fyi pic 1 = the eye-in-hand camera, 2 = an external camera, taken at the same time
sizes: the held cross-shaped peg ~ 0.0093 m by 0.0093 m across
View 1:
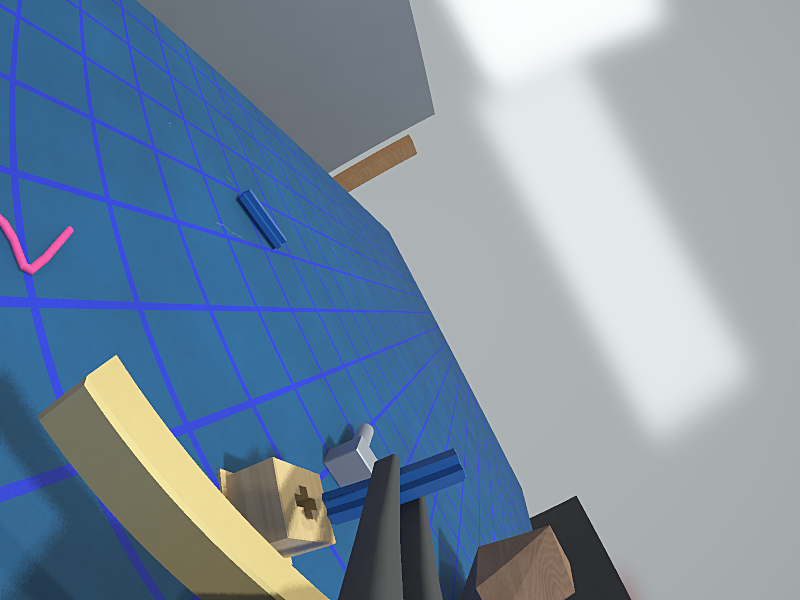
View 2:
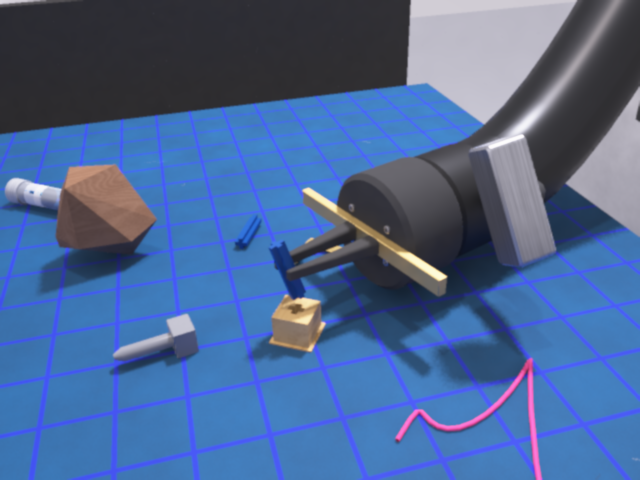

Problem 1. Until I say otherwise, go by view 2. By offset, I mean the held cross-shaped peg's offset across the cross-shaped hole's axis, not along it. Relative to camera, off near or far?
Far

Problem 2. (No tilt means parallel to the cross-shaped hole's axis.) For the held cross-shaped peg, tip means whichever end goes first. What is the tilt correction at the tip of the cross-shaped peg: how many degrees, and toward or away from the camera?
5° away from the camera

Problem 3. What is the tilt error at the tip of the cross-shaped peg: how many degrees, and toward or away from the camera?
5° toward the camera

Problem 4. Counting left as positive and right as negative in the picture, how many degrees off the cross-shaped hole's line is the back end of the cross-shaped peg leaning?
17°

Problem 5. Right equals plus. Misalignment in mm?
2.0 mm

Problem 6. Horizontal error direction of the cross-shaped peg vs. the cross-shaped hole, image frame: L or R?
R

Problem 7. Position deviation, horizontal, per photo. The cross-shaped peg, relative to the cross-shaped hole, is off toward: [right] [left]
Right
